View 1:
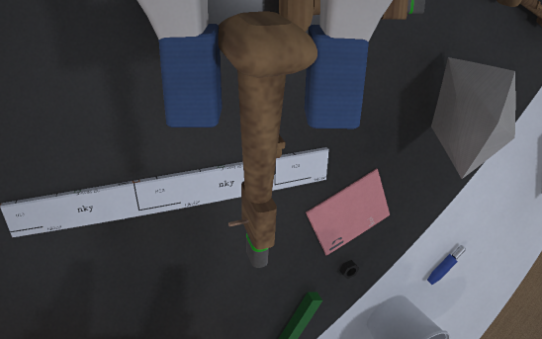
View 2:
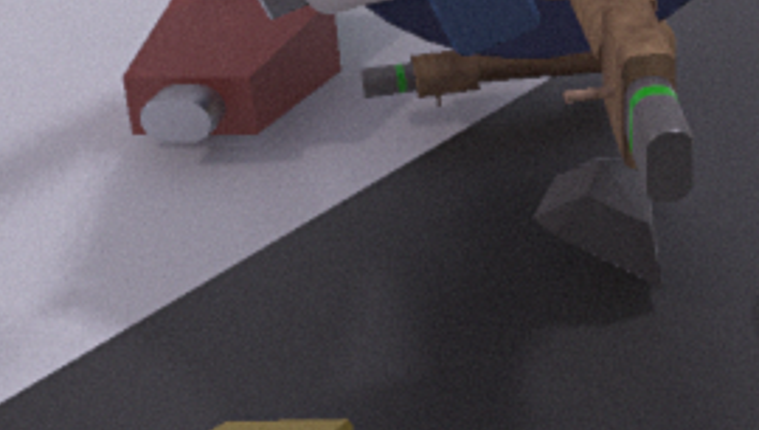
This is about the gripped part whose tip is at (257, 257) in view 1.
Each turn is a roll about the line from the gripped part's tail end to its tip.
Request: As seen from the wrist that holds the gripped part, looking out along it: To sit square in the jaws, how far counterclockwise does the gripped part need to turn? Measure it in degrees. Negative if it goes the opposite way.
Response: -20
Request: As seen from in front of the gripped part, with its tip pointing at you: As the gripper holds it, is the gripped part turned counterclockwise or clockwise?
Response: Clockwise
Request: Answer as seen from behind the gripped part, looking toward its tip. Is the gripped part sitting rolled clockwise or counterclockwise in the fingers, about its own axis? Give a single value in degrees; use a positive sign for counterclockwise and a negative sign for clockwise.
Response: 20
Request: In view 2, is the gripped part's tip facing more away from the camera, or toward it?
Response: Toward
